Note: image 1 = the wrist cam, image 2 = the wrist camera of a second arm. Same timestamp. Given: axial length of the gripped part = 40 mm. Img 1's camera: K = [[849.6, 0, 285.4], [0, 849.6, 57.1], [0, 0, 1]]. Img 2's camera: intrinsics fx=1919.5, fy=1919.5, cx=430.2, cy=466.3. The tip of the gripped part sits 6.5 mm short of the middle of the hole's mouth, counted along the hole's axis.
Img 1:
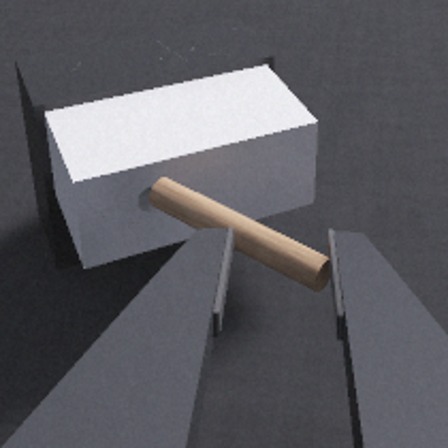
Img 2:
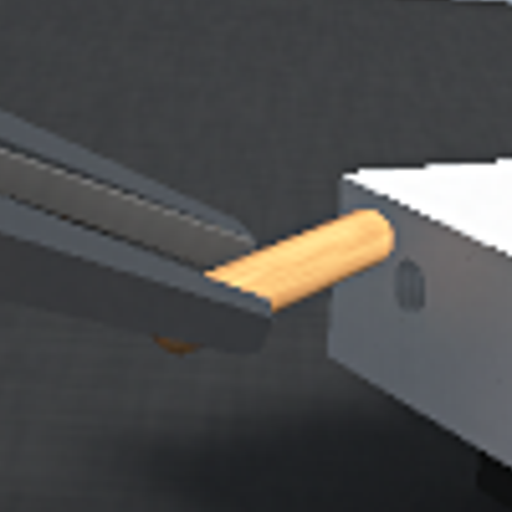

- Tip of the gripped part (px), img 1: [159, 192]
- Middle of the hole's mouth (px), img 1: [152, 198]
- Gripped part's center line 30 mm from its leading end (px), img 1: [280, 253]
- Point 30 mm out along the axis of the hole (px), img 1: [202, 293]
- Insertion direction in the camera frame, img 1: [-0.43, -0.45, 0.78]
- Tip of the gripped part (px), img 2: [367, 237]
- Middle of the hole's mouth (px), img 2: [409, 287]
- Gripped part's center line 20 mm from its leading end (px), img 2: [278, 277]
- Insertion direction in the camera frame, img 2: [0.81, -0.15, 0.56]
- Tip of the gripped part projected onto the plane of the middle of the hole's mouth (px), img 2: [414, 233]
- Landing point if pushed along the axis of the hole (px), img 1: [150, 174]
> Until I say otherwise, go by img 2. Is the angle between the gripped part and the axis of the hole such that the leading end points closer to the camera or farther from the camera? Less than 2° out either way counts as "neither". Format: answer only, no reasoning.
Farther
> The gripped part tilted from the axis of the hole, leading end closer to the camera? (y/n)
No
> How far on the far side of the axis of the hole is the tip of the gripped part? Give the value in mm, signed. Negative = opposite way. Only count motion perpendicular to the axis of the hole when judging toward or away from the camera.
-2.2
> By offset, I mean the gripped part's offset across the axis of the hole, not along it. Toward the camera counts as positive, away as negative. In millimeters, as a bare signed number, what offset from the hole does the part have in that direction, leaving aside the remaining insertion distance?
2.2
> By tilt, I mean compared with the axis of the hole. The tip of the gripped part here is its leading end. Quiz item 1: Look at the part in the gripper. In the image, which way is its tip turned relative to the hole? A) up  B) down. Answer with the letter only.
A
